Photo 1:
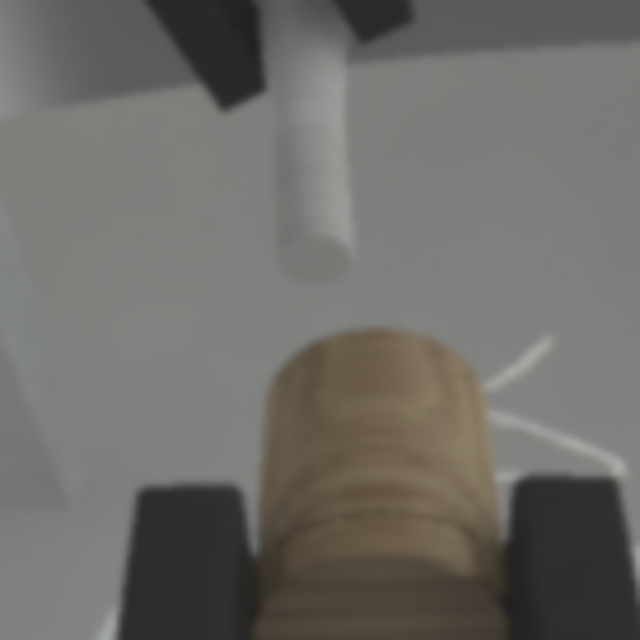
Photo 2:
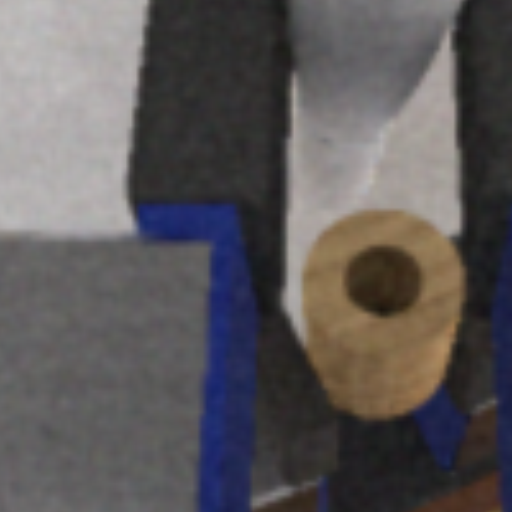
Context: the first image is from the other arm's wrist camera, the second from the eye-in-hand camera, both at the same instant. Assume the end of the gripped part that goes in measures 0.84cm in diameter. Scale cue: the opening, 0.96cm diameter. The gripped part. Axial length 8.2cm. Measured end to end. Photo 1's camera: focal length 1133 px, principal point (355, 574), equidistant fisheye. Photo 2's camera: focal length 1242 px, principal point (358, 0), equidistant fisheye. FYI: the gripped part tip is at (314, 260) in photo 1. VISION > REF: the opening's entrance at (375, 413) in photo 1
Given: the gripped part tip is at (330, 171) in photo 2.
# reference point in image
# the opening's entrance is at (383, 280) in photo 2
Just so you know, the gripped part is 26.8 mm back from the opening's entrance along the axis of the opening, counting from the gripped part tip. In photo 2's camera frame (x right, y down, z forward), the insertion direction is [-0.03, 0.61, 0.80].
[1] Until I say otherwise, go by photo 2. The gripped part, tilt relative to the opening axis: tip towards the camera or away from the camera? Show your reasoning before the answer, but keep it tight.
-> If it were straight, the gripped part would be seen about 29° from end-on
It's seen about 16° from end-on
Its back end leans 29 - 16 = 13° towards the camera, so its tip points away from the camera
=> away

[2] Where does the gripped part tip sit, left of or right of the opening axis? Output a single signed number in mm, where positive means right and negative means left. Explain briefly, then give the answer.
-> Tip at (330, 171), opening at (383, 280)
Gap along the axis ≈ 26.8 mm
Pushed straight in, it lands at (329, 280)
Its miss has a component of 54.3 px left
Scale that way ≈ 8.37 px/mm
Offset = 54.3 / 8.37 = 6.5 mm
=> -6.5
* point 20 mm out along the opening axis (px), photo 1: (371, 276)
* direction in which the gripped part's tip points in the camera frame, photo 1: [0.06, 0.91, -0.41]
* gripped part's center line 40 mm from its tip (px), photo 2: (366, 19)
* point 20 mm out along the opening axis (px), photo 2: (391, 202)
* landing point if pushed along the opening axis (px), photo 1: (309, 436)
